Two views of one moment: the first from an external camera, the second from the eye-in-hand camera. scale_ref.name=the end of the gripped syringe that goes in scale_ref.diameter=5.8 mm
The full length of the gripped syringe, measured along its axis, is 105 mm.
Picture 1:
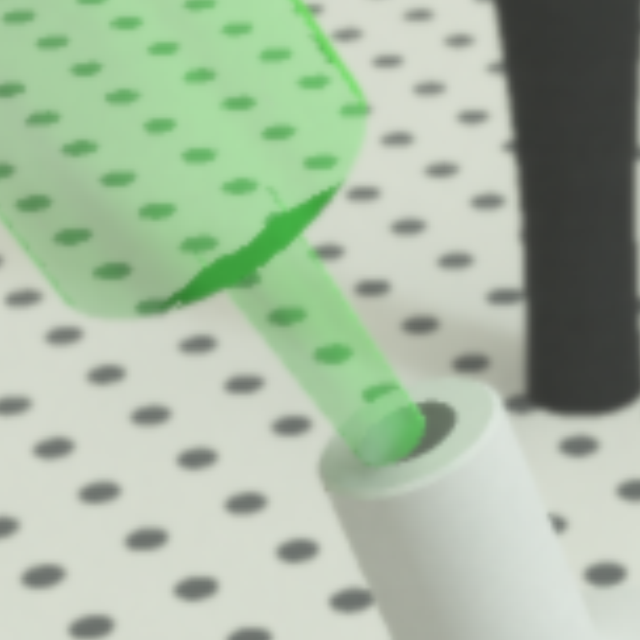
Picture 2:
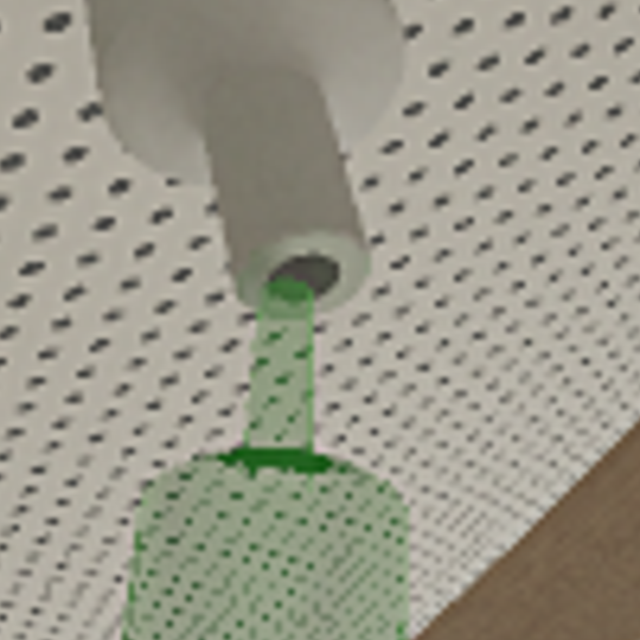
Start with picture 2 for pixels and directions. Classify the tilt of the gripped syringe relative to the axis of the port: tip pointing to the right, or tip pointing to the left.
right
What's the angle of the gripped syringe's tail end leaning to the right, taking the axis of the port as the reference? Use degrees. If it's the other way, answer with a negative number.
-12
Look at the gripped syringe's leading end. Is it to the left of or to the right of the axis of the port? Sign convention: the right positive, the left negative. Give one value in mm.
-1.8
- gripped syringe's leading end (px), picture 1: (391, 438)
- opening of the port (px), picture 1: (407, 432)
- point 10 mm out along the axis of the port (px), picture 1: (351, 301)
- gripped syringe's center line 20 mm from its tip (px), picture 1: (228, 213)
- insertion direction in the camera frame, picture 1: [0.28, 0.85, 0.44]
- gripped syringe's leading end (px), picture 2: (285, 295)
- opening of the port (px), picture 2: (304, 278)
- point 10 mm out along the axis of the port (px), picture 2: (326, 371)
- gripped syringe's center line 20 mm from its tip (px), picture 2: (274, 494)
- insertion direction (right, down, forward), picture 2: [-0.07, -0.66, 0.74]
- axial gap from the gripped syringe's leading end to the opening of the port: 1.0 mm
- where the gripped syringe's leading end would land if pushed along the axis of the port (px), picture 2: (283, 286)
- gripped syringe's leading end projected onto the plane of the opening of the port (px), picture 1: (397, 451)
